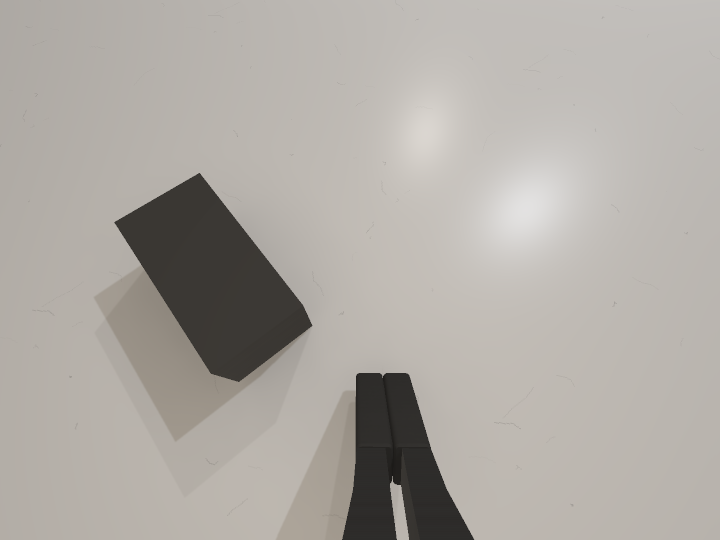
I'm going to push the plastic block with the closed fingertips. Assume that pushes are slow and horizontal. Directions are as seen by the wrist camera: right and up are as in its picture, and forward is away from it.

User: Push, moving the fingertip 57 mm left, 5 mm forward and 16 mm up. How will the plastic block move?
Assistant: It slides, and turns clockwise by about 25° (seen from above).

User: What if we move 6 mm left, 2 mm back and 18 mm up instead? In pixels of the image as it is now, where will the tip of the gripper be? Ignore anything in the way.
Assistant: (364, 339)

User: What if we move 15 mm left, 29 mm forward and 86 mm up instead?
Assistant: (343, 168)

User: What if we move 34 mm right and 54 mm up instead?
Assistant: (477, 236)
